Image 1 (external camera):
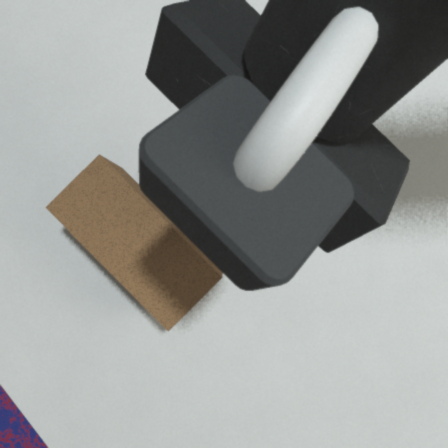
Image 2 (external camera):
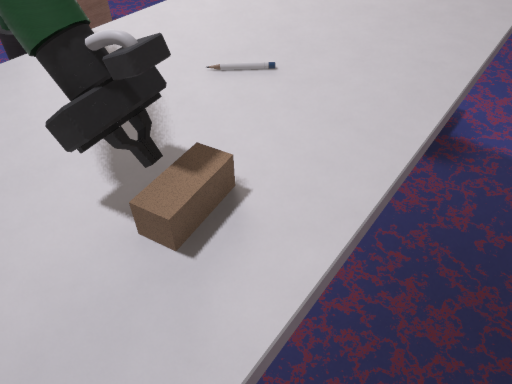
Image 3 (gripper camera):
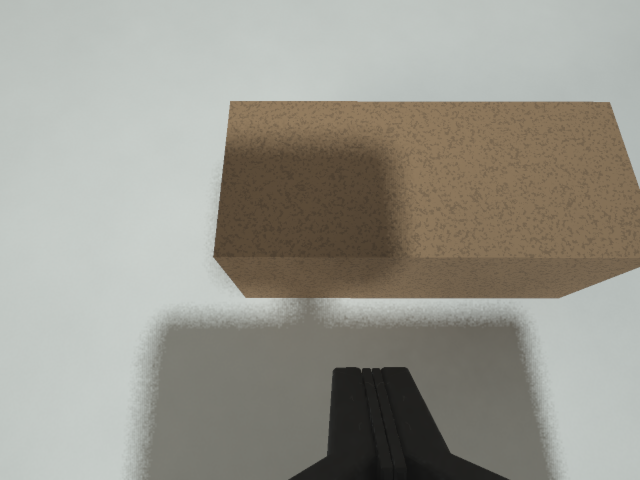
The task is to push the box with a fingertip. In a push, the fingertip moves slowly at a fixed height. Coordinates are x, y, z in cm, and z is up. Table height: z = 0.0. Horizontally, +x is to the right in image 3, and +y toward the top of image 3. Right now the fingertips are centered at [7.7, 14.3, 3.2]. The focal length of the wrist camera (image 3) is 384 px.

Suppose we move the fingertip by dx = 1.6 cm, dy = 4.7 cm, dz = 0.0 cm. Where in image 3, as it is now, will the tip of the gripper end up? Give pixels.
[416, 224]

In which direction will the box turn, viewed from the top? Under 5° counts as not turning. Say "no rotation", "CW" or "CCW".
no rotation
